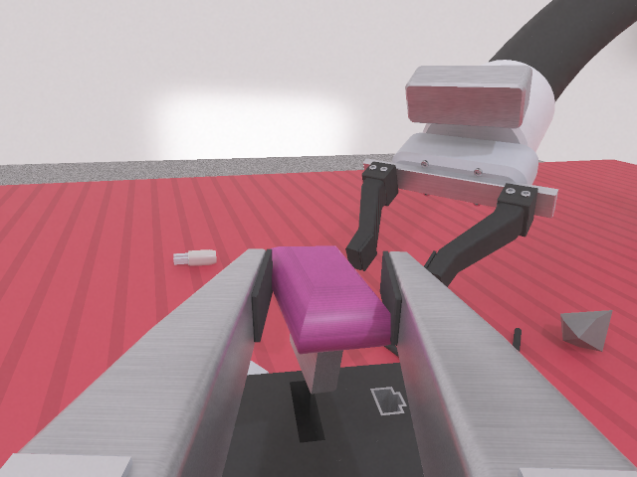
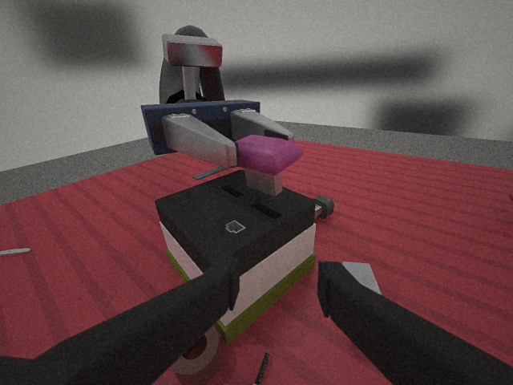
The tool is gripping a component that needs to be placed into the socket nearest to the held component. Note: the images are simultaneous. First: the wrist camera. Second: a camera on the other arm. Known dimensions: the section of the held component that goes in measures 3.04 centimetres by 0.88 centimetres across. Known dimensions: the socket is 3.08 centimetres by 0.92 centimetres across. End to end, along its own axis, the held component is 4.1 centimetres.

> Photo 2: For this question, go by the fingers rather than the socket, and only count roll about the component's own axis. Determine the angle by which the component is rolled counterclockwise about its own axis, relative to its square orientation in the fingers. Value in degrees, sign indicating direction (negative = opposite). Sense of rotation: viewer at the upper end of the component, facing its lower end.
19
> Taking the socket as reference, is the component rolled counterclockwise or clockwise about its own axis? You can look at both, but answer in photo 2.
Counterclockwise
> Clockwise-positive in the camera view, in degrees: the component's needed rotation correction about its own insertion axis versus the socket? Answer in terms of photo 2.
7°
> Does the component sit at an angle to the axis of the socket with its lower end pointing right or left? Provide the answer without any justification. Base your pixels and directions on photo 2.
Right
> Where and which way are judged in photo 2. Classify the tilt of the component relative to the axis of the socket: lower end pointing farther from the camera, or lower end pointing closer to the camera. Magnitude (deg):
3 deg farther
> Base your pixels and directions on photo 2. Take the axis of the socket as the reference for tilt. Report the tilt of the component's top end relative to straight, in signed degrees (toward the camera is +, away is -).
+3°
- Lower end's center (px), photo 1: [310, 364]
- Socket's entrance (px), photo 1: [306, 408]
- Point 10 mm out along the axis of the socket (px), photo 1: [306, 388]
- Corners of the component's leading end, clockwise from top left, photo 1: [290, 341], [310, 339], [334, 391], [310, 394]
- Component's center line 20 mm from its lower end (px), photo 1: [317, 318]
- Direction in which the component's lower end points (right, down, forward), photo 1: [-0.13, 0.92, 0.37]
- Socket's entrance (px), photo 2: [265, 210]
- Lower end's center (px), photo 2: [264, 189]
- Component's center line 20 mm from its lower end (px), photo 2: [261, 166]
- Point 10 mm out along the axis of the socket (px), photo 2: [265, 200]
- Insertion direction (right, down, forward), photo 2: [0.05, 0.88, 0.47]
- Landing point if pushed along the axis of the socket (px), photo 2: [264, 210]
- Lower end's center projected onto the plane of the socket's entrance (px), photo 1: [308, 408]
